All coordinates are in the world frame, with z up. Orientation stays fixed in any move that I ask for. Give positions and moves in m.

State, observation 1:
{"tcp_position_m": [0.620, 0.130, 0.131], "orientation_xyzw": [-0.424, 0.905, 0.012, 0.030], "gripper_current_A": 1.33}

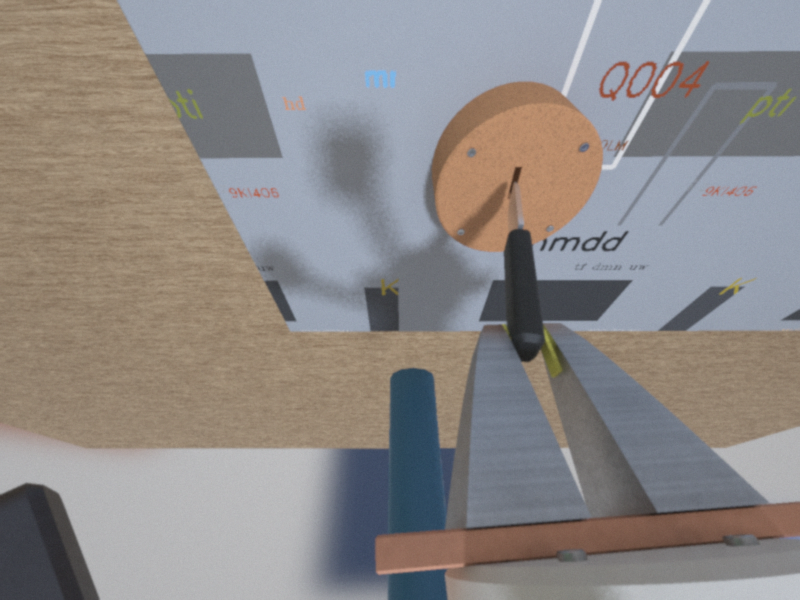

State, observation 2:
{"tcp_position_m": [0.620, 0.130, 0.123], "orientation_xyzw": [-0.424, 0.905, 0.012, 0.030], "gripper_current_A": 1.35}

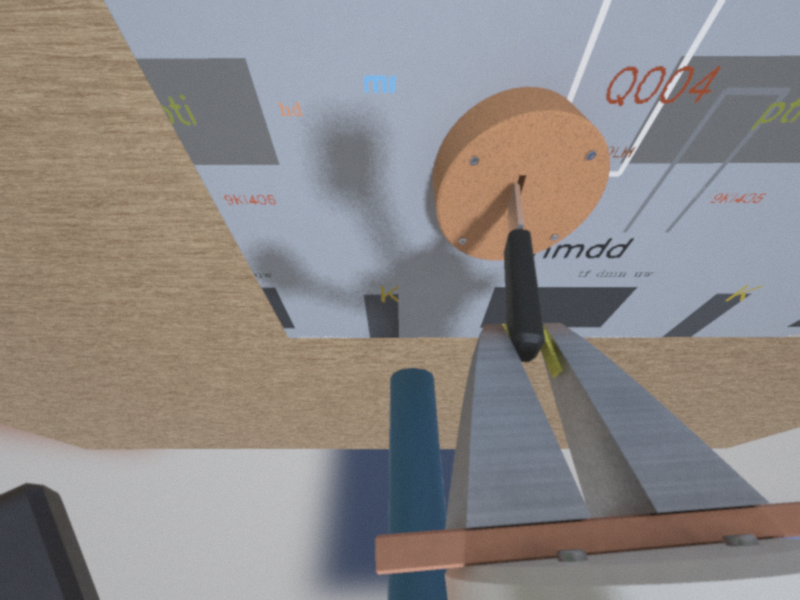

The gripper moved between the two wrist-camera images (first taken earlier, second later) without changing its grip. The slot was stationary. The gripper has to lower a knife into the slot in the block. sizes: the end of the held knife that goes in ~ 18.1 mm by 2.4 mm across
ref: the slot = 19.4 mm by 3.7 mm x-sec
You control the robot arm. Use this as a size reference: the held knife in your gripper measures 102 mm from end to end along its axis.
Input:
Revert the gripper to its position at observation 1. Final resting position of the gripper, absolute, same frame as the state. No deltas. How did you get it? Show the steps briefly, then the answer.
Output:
Now at [0.620, 0.130, 0.123]
Move by [0.000, 0.000, 0.008]
x: 0.620 + 0.000 = 0.620
y: 0.130 + 0.000 = 0.130
z: 0.123 + 0.008 = 0.131
So: [0.620, 0.130, 0.131]
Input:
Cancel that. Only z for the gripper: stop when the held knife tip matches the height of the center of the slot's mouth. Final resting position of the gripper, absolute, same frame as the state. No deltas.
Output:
[0.620, 0.130, 0.123]
